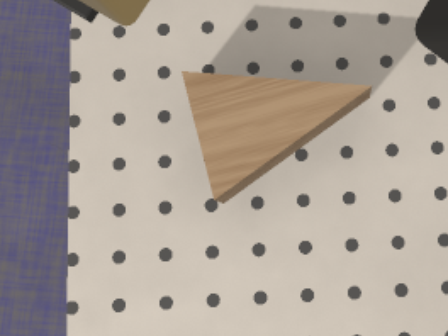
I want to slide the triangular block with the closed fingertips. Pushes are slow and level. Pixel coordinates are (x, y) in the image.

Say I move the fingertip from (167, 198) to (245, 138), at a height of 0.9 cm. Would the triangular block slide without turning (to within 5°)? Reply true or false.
true
